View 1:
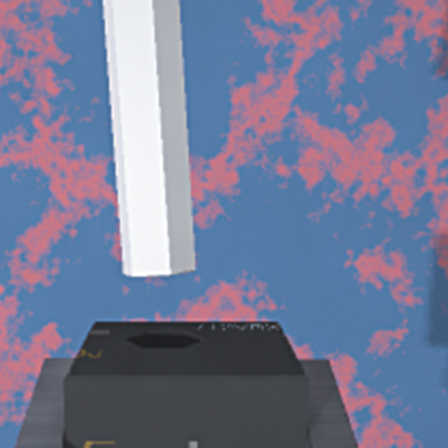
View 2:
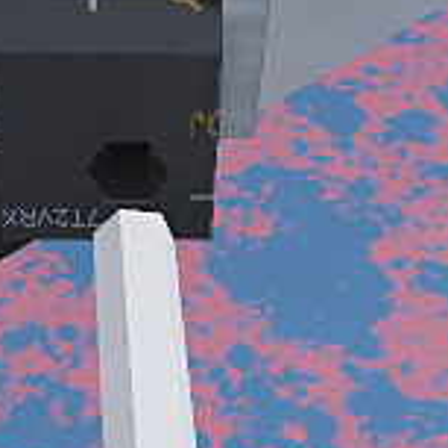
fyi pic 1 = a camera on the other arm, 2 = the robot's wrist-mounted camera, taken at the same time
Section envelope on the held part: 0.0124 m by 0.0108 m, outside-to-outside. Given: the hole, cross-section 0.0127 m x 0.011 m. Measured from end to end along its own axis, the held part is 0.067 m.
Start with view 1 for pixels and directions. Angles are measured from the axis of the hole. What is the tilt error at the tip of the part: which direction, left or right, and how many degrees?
Right, 3.5°

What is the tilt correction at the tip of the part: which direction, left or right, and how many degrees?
Left, 3.5°

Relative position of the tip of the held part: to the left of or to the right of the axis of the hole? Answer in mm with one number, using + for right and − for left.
-0.8

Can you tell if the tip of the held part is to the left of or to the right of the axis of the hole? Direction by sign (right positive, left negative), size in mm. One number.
-0.8

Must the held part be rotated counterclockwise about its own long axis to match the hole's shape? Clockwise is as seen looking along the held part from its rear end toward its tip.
yes

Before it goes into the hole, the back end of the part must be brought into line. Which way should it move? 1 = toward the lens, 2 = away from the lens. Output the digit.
1

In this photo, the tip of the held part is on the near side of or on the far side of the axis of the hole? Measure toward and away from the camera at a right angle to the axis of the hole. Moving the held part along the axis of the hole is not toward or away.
far side

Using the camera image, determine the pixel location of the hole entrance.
[164, 339]

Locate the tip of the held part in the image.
[159, 273]

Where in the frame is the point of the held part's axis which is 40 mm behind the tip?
[142, 23]

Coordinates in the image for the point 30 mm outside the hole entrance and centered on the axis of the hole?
[163, 154]

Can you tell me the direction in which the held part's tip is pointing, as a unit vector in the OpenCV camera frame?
[0.06, 0.99, 0.15]

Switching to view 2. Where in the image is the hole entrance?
[127, 173]

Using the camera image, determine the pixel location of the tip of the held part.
[133, 236]

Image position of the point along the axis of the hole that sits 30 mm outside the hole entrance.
[125, 315]

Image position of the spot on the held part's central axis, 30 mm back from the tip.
[146, 400]

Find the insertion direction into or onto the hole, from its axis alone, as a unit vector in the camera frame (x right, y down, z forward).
[-0.01, -0.81, 0.59]

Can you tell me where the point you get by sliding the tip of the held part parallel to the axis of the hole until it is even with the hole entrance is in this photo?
[134, 190]

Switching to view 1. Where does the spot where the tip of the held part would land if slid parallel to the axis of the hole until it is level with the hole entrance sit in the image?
[159, 334]
